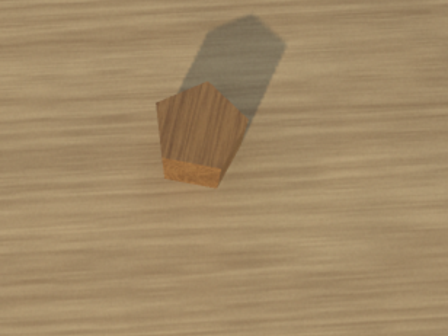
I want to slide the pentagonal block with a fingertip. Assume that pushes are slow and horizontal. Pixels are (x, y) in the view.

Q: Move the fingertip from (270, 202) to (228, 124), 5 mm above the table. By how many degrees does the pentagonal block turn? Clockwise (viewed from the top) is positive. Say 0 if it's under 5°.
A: -38
